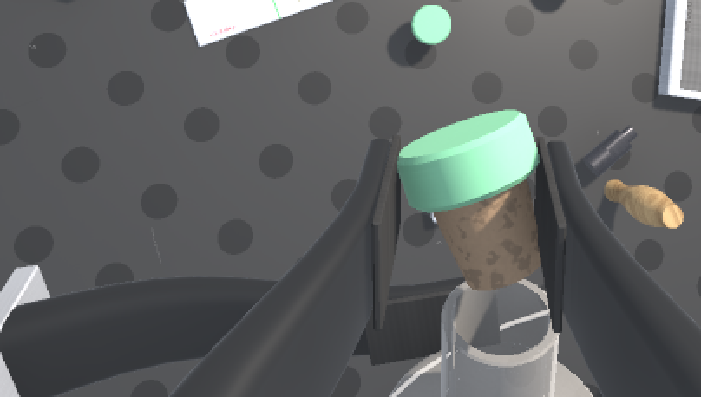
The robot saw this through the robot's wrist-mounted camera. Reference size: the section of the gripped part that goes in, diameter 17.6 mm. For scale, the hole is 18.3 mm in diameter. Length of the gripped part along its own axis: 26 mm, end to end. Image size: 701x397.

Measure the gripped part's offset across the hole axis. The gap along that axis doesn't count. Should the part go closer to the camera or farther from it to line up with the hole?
Farther
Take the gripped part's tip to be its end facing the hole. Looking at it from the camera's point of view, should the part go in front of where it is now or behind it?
behind
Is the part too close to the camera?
Yes.
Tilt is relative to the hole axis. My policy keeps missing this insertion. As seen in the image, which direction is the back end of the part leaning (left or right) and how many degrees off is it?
Left, 22 degrees
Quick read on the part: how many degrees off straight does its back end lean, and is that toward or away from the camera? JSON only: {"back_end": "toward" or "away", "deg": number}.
{"back_end": "away", "deg": 20}
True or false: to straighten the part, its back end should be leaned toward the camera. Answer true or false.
true
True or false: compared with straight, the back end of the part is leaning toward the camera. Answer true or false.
false
